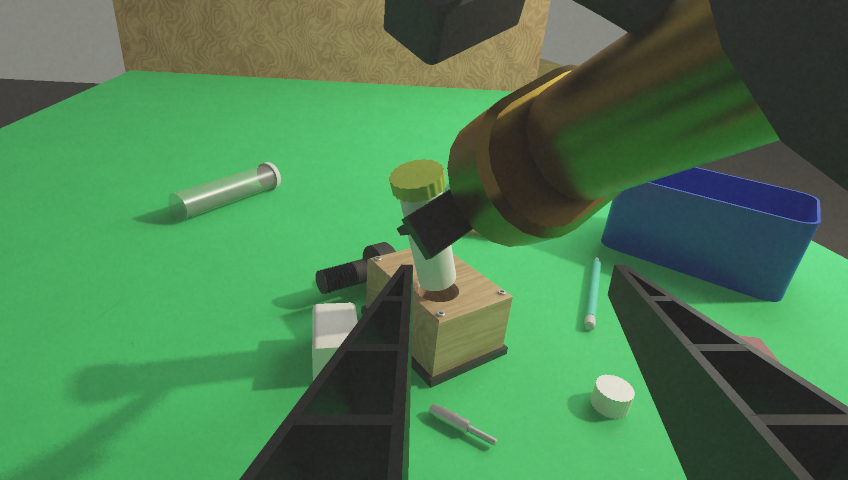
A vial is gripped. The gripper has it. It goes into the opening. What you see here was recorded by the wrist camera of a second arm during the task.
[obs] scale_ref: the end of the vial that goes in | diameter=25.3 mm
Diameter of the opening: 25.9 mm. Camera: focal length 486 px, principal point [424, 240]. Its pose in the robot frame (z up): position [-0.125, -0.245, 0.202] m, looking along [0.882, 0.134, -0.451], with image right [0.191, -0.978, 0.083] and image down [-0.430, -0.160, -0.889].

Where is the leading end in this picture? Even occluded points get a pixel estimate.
[437, 278]
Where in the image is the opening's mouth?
[437, 289]
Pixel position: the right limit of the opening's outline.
[456, 291]
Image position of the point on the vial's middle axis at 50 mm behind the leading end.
[425, 218]
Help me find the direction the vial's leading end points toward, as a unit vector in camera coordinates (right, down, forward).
[0.16, 0.77, 0.61]
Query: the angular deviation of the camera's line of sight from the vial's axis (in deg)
47.3°
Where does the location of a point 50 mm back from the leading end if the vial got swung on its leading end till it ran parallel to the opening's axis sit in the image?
[445, 209]
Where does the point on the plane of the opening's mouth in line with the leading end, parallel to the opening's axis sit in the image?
[436, 290]
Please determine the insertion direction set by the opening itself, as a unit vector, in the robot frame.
[0.00, 0.00, -1.00]
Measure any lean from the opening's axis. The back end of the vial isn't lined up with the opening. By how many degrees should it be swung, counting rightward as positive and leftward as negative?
+13.0°
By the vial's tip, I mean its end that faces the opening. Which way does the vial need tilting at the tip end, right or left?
Left
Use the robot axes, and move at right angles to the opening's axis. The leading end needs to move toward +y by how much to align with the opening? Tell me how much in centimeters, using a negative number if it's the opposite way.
-0.05
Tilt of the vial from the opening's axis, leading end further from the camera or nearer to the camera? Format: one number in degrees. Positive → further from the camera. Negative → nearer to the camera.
13.0
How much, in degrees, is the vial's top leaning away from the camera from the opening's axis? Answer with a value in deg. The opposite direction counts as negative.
-13.0
